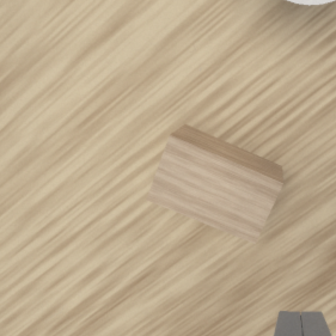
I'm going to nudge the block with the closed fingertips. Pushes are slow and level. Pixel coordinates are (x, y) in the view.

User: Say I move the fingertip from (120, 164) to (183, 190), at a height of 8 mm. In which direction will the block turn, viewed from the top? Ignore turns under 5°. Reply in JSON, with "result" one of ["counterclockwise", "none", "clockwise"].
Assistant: {"result": "counterclockwise"}
